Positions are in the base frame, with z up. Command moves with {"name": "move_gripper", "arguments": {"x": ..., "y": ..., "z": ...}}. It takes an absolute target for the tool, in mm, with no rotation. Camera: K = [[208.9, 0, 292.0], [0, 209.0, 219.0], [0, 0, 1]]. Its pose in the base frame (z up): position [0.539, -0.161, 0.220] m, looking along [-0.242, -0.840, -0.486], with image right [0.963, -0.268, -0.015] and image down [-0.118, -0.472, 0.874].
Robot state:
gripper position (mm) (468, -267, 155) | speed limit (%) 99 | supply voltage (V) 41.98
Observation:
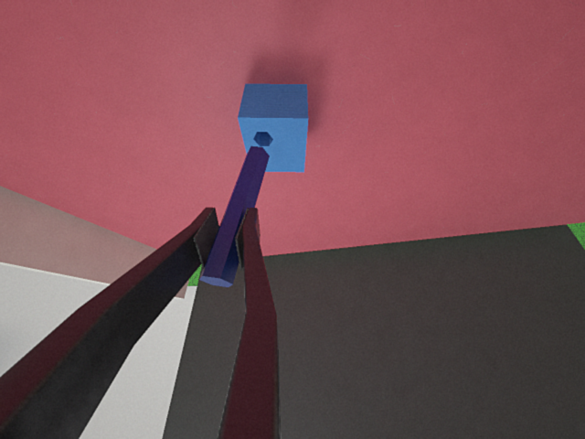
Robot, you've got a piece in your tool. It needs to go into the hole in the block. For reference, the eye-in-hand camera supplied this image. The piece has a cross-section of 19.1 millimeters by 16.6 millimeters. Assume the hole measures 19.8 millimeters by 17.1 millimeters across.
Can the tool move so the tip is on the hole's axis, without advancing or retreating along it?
{"name": "move_gripper", "arguments": {"x": 463, "y": -282, "z": 155}}
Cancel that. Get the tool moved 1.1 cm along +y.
{"name": "move_gripper", "arguments": {"x": 468, "y": -256, "z": 155}}
